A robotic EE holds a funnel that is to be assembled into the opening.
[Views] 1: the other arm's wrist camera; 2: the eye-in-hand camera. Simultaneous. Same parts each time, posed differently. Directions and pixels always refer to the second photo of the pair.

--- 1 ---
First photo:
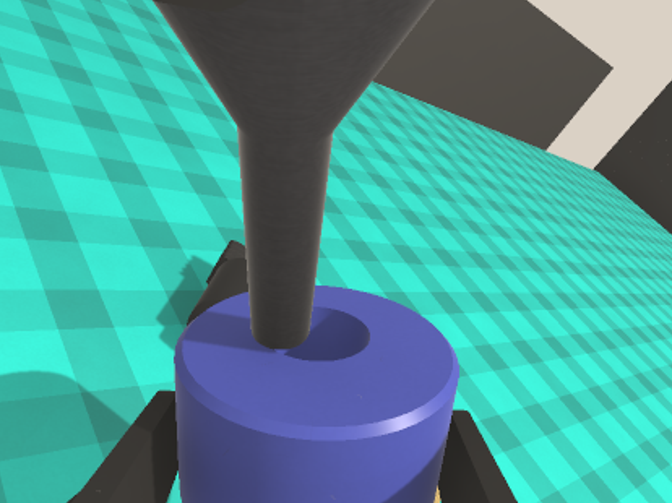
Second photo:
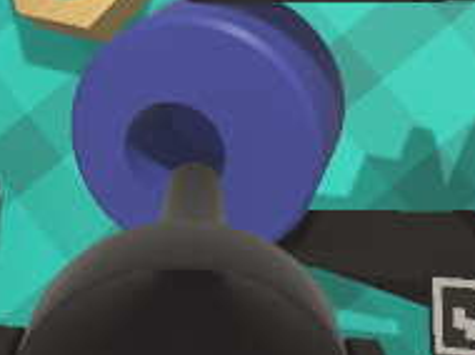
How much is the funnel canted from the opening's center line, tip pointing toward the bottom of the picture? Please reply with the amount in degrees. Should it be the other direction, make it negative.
+2

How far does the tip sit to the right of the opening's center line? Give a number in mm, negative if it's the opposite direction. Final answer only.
+4.2
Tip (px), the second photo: (194, 187)

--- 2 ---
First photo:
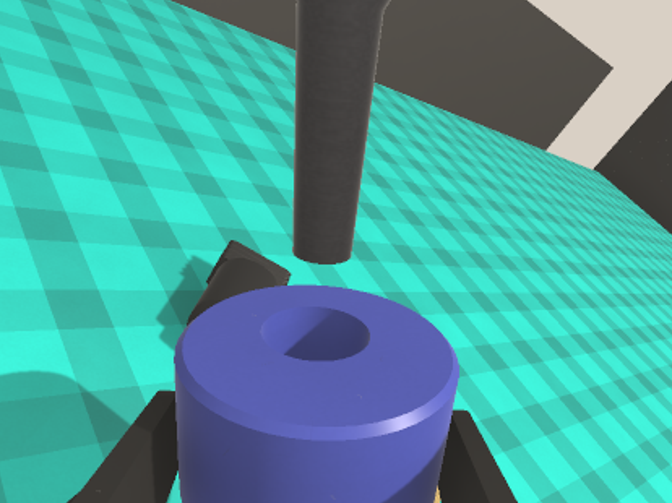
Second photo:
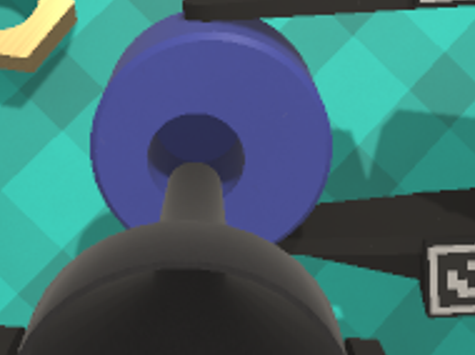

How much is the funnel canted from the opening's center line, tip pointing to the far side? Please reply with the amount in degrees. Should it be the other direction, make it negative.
0

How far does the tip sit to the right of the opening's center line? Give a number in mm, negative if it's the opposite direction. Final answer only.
0.0
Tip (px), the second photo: (194, 187)
